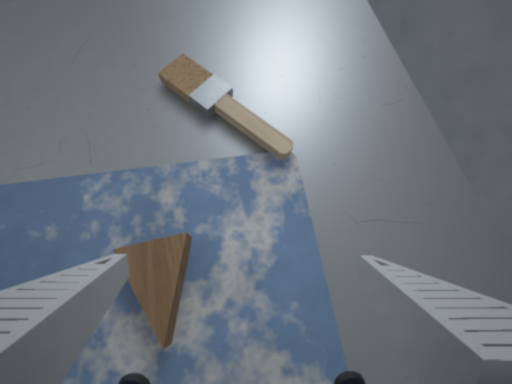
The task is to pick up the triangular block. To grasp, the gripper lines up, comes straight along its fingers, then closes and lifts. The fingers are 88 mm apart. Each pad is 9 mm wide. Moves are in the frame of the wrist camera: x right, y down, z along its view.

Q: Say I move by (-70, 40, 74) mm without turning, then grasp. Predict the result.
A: The fingers miss it, and close on air.
